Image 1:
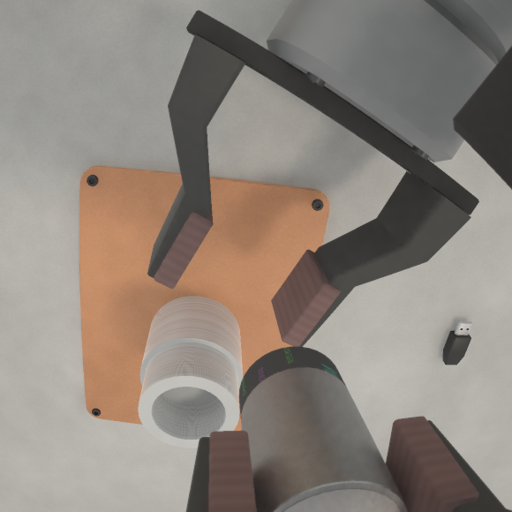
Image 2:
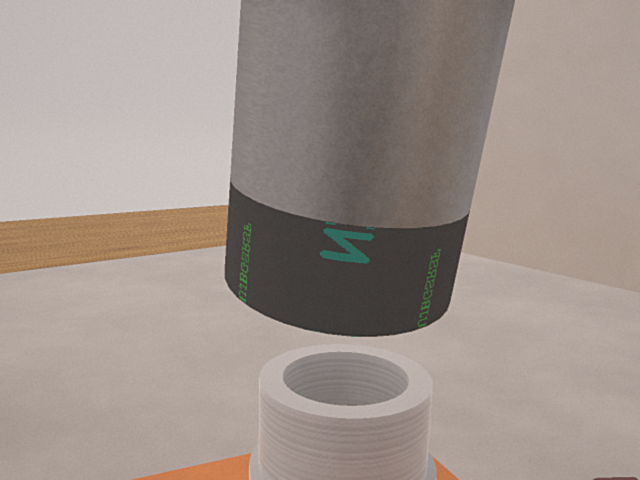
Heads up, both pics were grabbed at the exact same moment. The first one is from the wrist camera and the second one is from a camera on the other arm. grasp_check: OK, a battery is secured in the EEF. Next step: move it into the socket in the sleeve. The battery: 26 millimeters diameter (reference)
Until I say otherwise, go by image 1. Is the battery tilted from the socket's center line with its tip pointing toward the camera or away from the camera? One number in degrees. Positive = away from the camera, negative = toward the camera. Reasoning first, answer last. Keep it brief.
Tip at [290, 392]
30 mm back along its center line: [312, 467]
If it were straight, that would be at [307, 486]
The difference has a component of 17.2 px toward the camera
At about 3.08 px/mm, that's 17.2 / 3.08 = 5.6 mm
Its tail end leans asin(5.6 / 30) = 11° that way, so its tip points away from the camera
So: 11
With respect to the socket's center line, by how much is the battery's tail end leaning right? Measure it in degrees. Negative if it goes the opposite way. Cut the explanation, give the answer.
1
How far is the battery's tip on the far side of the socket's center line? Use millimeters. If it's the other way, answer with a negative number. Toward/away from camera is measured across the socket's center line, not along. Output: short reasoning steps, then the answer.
Image 1: tip at [290, 392], socket at [188, 414]
Image 2: tip at [337, 281], socket at [345, 375]
Let g be the gap along the axis, d the offset away from image 1's camera, and s the offset to the right in image 1
s ≈ 30.1 mm
In image 1 it looks -7.1 mm out along the axis: 0.69 g + 0.72 d - 0.09 s = -7.1
In image 2 it looks 10.6 mm out along the axis: 0.91 g + 0.33 d - 0.24 s = 10.6
Solving: g = 33.4 mm, d = -38.1 mm
So: -38.1
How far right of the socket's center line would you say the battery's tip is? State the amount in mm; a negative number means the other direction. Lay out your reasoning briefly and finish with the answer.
Tip at [290, 392], socket at [188, 414]
Gap along the axis ≈ 33.8 mm
Pushed straight in, it lands at [277, 321]
Its miss has a component of 91.3 px right
Scale that way ≈ 3.04 px/mm
Offset = 91.3 / 3.04 = 30.0 mm
So: 30.0
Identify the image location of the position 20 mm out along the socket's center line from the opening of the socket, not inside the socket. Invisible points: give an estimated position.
[185, 456]
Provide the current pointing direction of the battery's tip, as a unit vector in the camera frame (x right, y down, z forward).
[-0.03, -0.21, 0.98]
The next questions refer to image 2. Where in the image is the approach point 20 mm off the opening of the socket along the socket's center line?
[349, 283]
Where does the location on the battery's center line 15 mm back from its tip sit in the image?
[354, 154]
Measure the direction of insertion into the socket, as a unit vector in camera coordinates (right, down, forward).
[-0.03, 0.98, 0.19]
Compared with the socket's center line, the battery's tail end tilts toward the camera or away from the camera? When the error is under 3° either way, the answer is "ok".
Toward
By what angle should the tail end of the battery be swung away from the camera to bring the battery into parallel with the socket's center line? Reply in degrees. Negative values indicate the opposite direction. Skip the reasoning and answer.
9
